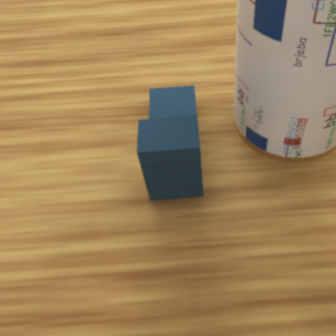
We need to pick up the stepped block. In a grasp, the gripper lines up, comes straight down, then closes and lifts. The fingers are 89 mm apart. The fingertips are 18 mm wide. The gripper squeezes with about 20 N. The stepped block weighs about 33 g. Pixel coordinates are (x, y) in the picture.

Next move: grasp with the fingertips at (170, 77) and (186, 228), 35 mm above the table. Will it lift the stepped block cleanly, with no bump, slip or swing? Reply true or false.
true
